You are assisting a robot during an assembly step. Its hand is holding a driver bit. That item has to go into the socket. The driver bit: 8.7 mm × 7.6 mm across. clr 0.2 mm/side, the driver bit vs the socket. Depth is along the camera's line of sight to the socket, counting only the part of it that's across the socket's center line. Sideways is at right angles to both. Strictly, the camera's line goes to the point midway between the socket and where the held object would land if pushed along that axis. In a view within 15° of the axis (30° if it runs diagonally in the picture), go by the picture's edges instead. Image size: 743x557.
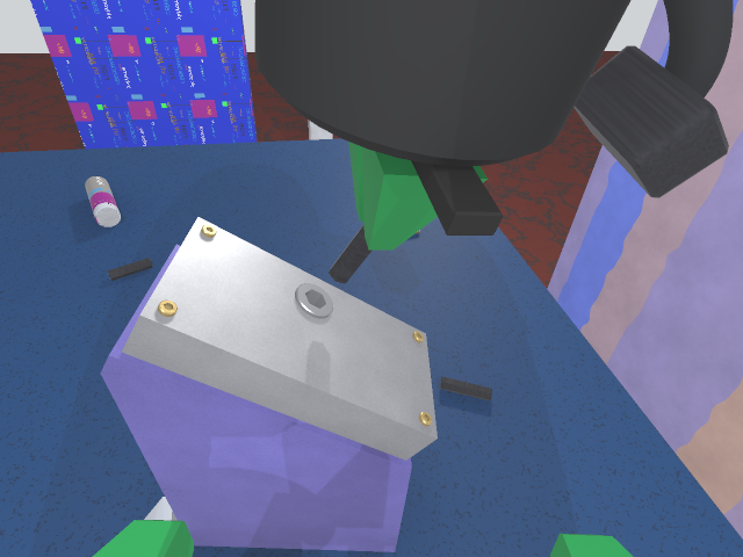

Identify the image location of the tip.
[337, 276]
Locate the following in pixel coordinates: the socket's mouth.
[315, 298]
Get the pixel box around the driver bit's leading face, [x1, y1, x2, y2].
[329, 268, 346, 283]
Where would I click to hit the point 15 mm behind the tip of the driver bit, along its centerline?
[359, 248]
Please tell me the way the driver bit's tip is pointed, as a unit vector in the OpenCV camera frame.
[-0.54, 0.65, 0.54]
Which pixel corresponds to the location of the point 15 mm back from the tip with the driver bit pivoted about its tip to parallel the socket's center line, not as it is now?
[360, 249]
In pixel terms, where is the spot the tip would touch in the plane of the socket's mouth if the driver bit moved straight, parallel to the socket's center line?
[322, 294]
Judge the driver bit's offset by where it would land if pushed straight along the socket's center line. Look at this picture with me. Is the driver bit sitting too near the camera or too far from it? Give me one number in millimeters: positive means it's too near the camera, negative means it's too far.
-5 mm
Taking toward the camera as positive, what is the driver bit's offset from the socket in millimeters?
-5 mm
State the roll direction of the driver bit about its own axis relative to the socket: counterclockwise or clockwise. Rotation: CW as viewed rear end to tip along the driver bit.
counterclockwise
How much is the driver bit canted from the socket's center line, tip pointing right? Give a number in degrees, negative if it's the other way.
1.5
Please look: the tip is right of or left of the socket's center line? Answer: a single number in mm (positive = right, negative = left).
1
